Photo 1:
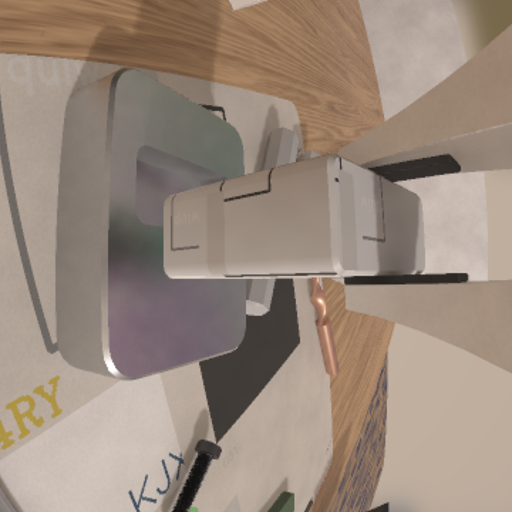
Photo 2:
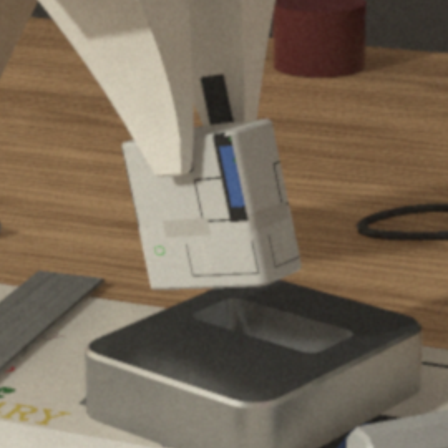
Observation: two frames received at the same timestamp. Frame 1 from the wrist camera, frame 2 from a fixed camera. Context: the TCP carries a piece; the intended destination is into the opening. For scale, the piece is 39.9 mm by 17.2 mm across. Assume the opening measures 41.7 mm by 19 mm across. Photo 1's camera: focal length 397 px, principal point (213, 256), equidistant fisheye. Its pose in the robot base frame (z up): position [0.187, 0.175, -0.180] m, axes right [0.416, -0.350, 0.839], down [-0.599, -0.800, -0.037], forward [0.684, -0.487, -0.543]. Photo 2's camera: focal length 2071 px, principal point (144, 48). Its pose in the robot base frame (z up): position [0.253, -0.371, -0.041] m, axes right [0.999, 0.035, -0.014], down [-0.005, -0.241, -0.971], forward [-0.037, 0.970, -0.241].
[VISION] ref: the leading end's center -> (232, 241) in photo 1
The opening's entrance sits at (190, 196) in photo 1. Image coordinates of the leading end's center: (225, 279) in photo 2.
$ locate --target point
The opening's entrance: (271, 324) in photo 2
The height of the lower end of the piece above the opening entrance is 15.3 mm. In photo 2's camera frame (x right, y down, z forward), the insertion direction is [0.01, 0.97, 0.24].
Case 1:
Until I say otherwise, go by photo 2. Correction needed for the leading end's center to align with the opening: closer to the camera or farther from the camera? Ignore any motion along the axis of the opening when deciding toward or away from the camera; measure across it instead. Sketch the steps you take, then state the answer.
Photo 2: leading end at (225, 279), opening at (271, 324)
Photo 1: leading end at (232, 241), opening at (190, 196)
Let g be the gap along the axis, d the offset away from photo 2's camera, and s the offset to the right in photo 2
s ≈ -11.7 mm
In photo 2 it looks 11.3 mm out along the axis: 0.93 g + 0.37 d = 11.3
In photo 1 it looks 11.9 mm across the axis (down is positive): -0.91 d - 0.4 s = 11.9
Solving: g = 15.3 mm, d = -7.9 mm
Final answer: farther

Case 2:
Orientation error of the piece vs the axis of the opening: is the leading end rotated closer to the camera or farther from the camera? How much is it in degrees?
closer, 10 deg

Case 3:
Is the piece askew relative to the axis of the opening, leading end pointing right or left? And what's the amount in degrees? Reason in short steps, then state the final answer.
Leading end at (225, 279)
30 mm back along its center line: (202, 166)
If it were straight, that would be at (225, 167)
The difference has a component of 23.6 px left
At about 3.93 px/mm, that's 23.6 / 3.93 = 6.0 mm
Its rear end leans asin(6.0 / 30) = 12° that way, so its leading end points right
Final answer: right, 12 deg

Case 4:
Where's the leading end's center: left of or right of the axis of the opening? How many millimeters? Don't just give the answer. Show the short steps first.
Leading end at (225, 279), opening at (271, 324)
Gap along the axis ≈ 15.3 mm
Pushed straight in, it lands at (226, 335)
Its miss has a component of 45.2 px left
Scale that way ≈ 3.85 px/mm
Offset = 45.2 / 3.85 = 11.7 mm
Final answer: left, 11.7 mm

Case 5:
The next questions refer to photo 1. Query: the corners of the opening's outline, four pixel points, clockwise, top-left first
(137, 141), (229, 178), (230, 238), (135, 222)

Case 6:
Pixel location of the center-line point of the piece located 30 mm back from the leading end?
(346, 229)

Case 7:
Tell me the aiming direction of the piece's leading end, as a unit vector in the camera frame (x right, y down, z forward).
[-0.67, 0.05, 0.74]

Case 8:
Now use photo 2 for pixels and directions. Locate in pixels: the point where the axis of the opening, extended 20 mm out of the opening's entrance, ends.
(271, 252)

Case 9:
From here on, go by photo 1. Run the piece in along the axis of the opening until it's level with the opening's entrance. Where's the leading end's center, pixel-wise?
(180, 245)

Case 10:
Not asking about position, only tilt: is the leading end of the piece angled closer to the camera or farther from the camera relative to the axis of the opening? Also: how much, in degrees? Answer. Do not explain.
farther, 15 deg
